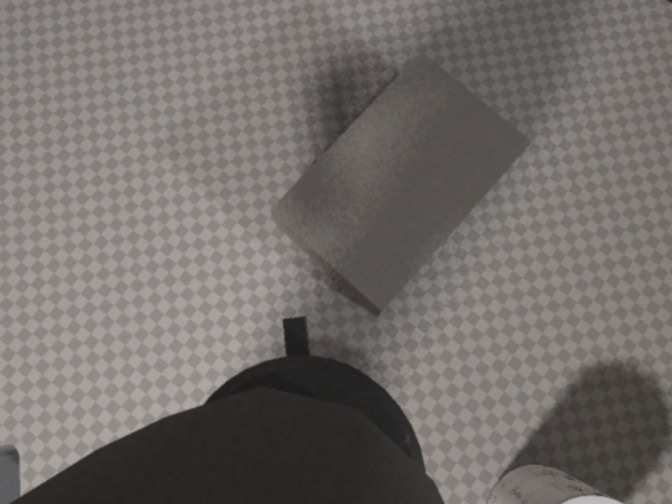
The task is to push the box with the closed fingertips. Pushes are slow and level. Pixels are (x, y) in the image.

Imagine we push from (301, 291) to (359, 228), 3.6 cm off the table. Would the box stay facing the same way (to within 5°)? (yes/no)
yes
